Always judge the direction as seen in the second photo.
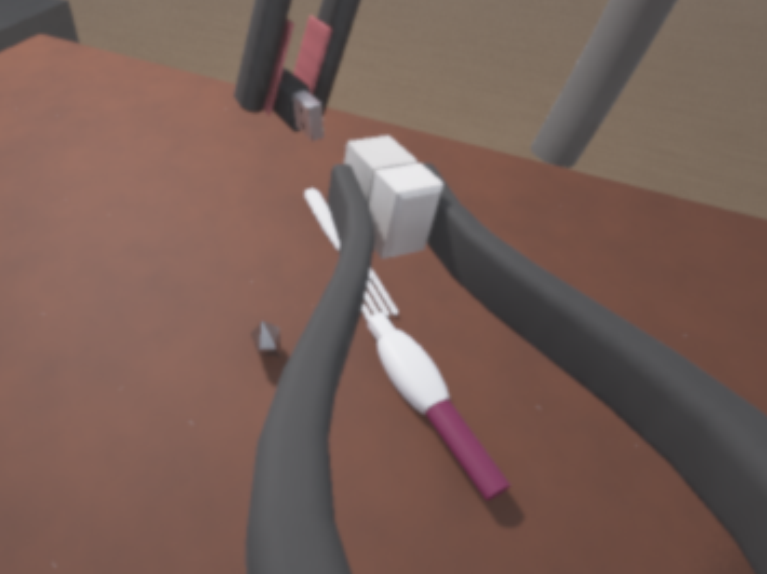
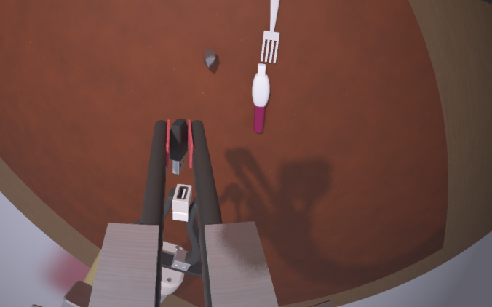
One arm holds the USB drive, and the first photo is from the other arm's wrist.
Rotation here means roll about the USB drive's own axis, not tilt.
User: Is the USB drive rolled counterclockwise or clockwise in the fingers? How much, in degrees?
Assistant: clockwise, 22 deg
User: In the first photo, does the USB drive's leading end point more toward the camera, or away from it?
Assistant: toward
